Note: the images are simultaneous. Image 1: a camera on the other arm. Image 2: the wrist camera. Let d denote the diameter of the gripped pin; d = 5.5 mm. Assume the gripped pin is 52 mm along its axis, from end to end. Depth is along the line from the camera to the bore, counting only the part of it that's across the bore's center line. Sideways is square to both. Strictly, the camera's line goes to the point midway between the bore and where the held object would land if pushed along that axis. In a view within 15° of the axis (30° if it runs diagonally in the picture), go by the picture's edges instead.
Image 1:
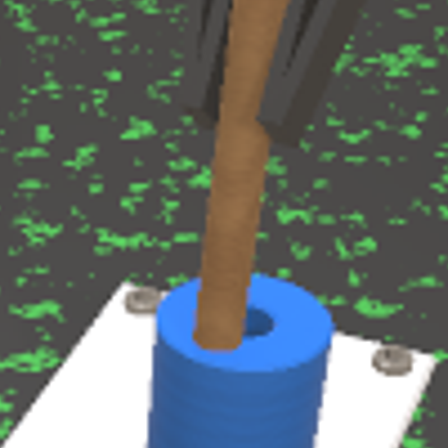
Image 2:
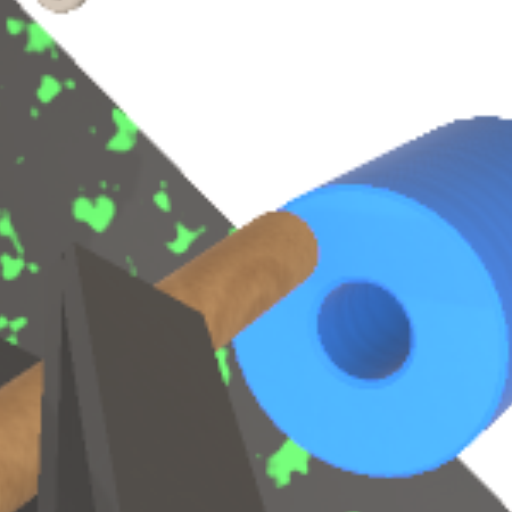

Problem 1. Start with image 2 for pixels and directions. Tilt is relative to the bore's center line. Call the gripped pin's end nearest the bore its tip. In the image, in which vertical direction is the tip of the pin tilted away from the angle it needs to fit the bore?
Up

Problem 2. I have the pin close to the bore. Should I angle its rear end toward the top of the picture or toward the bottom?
Top

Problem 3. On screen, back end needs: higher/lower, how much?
Higher, 3.5°

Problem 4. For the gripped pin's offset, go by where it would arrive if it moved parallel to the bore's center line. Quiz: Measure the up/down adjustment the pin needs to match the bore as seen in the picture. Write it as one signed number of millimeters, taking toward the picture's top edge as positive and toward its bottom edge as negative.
-8 mm

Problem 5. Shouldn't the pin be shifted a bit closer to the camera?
Yes
